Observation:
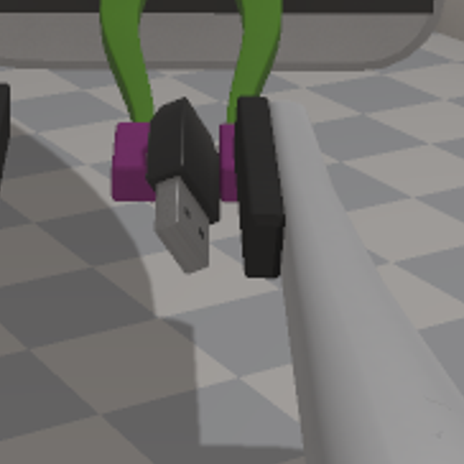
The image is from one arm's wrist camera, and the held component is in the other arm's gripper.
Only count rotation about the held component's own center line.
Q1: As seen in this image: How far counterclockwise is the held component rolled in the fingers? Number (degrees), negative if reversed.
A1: 27

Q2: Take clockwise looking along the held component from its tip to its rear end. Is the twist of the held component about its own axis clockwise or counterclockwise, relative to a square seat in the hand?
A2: Counterclockwise

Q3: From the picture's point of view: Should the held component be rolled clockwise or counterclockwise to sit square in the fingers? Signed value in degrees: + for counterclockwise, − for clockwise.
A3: -27

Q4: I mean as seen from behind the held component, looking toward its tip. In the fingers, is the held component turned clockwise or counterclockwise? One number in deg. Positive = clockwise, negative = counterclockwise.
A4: 27
